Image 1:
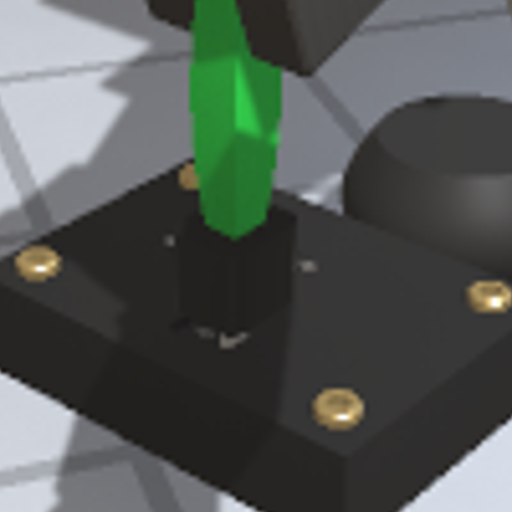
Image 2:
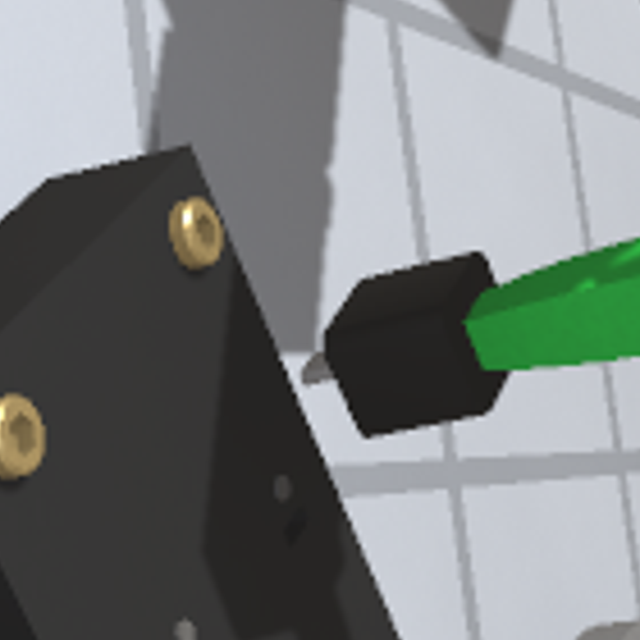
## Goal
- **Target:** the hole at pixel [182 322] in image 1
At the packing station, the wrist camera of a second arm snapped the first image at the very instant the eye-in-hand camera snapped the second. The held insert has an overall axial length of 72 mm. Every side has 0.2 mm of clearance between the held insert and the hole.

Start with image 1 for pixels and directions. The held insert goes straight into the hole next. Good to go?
Not yet. Move the held insert 6 mm to the left and 11 mm further from the camera. Then guide it straight in.
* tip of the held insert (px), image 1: (234, 339)
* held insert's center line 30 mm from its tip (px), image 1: (236, 104)
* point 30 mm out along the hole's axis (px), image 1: (174, 97)
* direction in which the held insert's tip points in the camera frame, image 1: [-0.03, 0.86, 0.52]
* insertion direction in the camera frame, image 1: [-0.01, 0.87, 0.49]
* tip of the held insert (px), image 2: (310, 369)
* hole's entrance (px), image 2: (296, 525)
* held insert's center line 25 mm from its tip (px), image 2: (596, 305)
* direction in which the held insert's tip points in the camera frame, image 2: [-0.88, 0.22, 0.42]
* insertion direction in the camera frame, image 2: [-0.89, 0.19, 0.42]
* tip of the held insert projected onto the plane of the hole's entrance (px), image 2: (260, 378)
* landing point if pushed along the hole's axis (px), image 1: (235, 373)
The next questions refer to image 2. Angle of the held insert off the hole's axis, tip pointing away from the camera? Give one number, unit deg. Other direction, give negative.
0
